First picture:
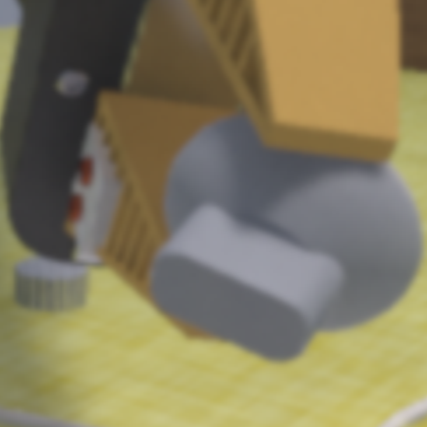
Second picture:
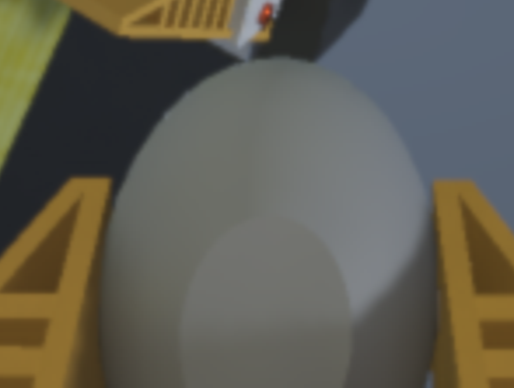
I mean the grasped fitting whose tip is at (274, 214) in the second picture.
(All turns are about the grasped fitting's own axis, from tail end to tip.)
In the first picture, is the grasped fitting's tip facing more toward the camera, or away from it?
Toward
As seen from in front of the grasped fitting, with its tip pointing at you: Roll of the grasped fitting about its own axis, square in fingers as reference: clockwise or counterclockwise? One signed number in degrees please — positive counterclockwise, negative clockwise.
4.1
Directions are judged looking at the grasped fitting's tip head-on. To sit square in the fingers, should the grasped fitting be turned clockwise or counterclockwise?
Clockwise
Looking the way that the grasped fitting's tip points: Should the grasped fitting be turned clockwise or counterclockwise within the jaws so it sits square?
Counterclockwise
